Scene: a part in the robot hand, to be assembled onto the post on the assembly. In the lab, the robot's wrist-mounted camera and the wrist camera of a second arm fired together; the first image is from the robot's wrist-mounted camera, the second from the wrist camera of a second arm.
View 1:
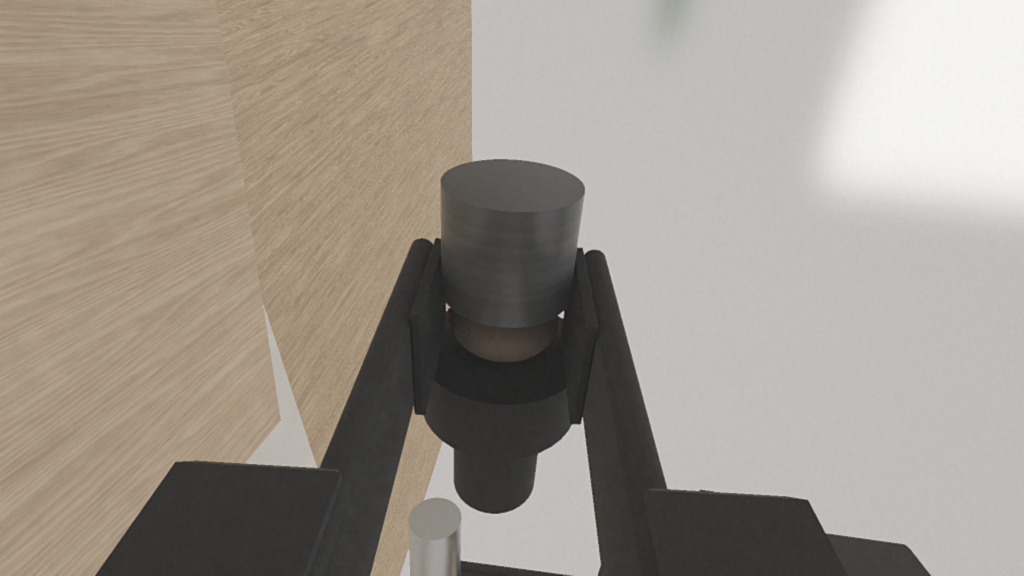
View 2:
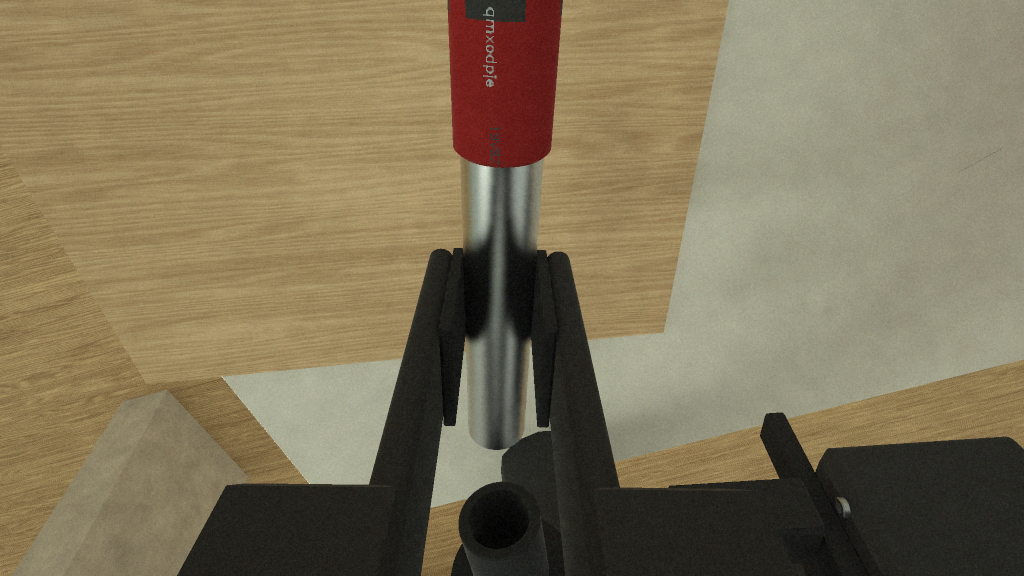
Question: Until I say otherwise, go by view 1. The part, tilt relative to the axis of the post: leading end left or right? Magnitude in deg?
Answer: Right, 0.2°
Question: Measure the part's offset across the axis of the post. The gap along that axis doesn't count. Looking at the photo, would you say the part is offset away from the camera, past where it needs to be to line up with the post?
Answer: No
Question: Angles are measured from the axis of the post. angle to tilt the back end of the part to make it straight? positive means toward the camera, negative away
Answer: -8.6°
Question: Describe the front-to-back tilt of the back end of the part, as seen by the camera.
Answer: Leaning toward the camera
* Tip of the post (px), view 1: [435, 517]
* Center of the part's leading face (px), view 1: [494, 478]
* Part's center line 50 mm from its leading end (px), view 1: [507, 271]
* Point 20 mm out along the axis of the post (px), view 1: [434, 445]
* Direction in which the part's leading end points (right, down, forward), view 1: [-0.06, 0.85, 0.53]
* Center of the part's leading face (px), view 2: [499, 518]
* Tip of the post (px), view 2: [496, 426]
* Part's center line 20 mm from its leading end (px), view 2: [510, 565]
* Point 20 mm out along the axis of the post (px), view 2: [495, 481]
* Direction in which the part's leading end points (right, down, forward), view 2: [-0.12, -0.80, -0.59]
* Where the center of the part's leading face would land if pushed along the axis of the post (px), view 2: [500, 480]
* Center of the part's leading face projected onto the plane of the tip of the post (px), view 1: [491, 524]
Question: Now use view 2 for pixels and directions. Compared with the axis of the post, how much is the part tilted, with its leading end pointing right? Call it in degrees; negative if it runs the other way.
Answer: -8.6
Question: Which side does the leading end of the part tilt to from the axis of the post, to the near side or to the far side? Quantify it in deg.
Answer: Far side, 0.6°
